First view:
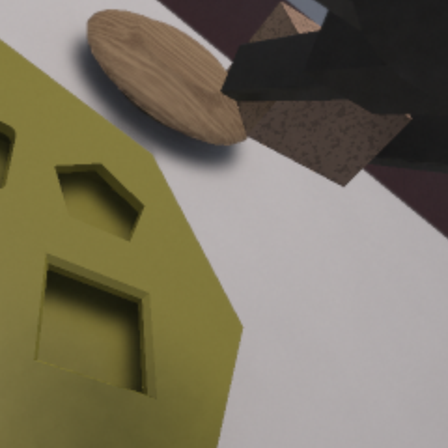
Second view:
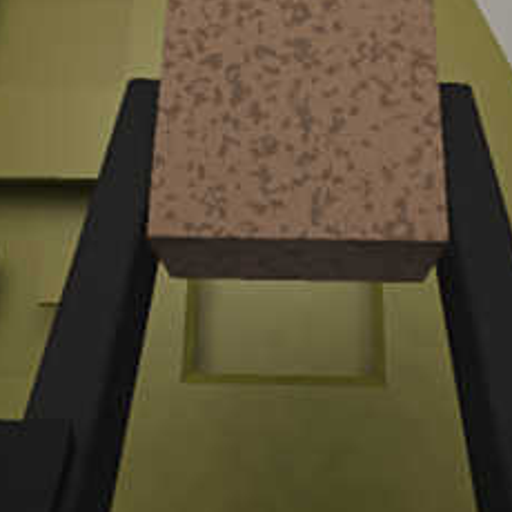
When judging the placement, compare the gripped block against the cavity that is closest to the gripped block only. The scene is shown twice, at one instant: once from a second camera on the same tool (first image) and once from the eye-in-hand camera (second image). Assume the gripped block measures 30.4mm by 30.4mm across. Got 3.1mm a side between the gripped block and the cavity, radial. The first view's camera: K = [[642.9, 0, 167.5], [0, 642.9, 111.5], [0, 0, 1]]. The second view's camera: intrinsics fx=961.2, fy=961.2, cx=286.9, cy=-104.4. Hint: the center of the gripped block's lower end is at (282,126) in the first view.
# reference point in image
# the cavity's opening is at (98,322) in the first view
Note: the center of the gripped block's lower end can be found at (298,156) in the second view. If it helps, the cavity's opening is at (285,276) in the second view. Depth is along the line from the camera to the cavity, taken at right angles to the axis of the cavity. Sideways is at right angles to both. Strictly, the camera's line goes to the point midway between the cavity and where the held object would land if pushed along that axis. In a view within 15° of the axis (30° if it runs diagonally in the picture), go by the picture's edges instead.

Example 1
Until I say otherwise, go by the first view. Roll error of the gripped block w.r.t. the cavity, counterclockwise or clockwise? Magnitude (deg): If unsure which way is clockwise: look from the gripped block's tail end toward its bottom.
0.0°
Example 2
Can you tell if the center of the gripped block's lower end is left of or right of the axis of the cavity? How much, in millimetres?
2.4 mm right
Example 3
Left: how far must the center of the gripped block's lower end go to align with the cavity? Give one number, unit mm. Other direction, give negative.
2.4
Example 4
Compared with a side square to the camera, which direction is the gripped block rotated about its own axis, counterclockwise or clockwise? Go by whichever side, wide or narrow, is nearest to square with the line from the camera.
Counterclockwise
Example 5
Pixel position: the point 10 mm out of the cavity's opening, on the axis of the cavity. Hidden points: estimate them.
(115,303)
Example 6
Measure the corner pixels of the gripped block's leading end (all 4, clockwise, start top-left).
(225,70), (311,118), (343,187), (246,136)
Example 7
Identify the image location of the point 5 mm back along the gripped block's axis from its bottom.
(294,112)
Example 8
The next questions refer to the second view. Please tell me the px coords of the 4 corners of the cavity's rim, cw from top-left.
(202,185), (370,188), (375,375), (191,372)
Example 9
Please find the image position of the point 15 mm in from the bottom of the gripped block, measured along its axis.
(298,118)
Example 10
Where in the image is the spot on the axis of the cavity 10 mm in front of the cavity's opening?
(284,266)
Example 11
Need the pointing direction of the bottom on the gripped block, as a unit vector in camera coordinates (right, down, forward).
[0.01, 0.52, 0.85]
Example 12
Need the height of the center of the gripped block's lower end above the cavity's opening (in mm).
88.4
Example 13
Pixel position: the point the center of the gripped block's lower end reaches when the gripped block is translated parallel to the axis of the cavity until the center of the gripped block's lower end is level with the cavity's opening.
(296,279)
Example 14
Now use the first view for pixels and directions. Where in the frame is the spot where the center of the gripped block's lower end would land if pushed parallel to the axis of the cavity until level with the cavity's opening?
(105,326)
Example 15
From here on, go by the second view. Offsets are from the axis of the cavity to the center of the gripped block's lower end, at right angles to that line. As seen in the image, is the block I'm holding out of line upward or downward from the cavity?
downward
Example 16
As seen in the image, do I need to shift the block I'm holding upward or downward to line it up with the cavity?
upward
